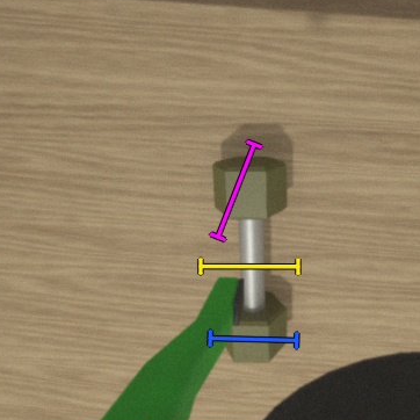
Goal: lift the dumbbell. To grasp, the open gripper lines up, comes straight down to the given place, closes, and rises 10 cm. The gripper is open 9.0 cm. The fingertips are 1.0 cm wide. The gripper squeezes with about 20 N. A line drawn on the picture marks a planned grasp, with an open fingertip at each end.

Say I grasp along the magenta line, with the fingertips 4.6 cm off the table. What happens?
It slips out of the fingers as they lift.
